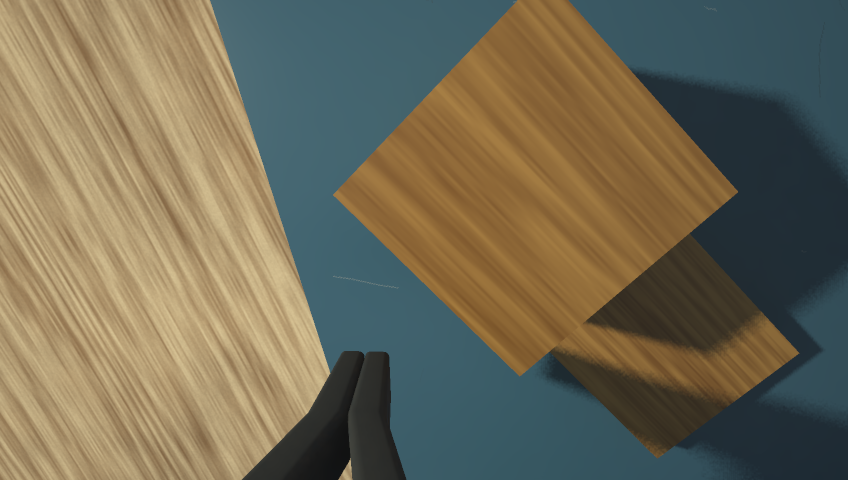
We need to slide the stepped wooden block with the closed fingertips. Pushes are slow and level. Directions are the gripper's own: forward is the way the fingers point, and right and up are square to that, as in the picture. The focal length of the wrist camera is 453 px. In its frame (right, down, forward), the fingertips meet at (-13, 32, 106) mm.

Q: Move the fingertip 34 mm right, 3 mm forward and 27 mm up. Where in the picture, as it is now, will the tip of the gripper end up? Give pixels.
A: (516, 266)

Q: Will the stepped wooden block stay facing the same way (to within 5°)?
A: Yes

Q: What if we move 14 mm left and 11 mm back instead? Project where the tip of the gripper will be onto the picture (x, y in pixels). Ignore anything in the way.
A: (291, 406)

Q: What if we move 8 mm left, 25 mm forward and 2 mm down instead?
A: (355, 328)
